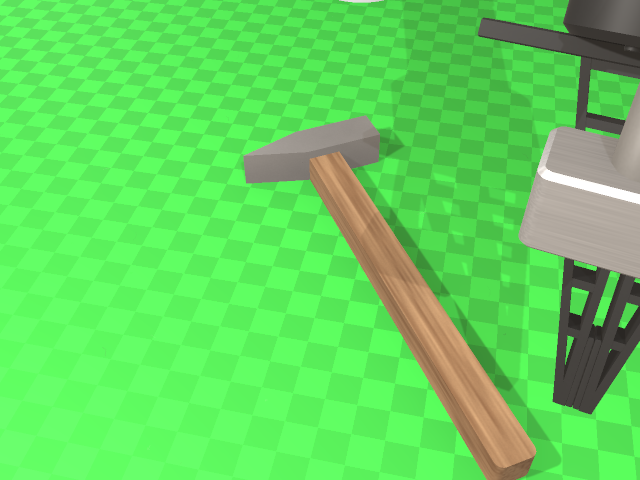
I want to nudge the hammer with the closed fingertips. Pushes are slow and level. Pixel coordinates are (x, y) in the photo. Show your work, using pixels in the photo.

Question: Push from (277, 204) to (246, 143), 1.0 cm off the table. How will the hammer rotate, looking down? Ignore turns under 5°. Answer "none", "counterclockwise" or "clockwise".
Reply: Center of mass: (332, 167)
Looking along the push, its line passes 4.1 cm left of the center of mass.
Pushing on the left turns it clockwise.
Answer: clockwise
